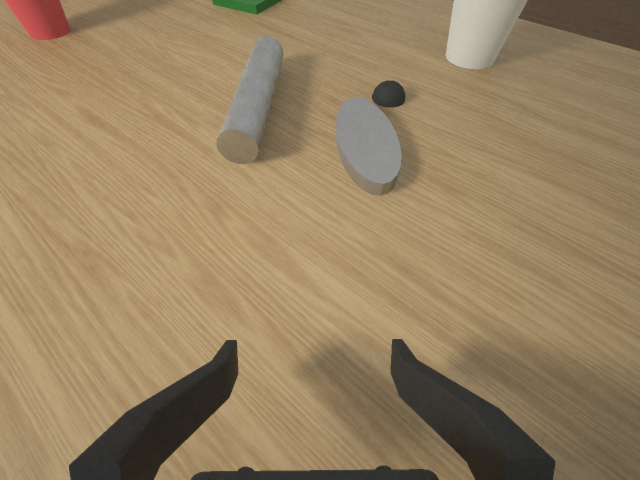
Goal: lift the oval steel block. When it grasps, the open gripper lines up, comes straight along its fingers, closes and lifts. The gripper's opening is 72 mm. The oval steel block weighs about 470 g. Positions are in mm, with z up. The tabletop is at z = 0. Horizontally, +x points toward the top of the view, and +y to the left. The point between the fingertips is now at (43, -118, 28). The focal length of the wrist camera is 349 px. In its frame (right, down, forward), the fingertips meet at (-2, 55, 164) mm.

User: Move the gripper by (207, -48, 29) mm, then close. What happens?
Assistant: The fingers miss it, and close on air.

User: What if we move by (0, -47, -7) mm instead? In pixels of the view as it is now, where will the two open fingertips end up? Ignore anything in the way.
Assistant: (337, 363) and (484, 362)

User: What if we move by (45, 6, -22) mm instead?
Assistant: (245, 295) and (366, 295)
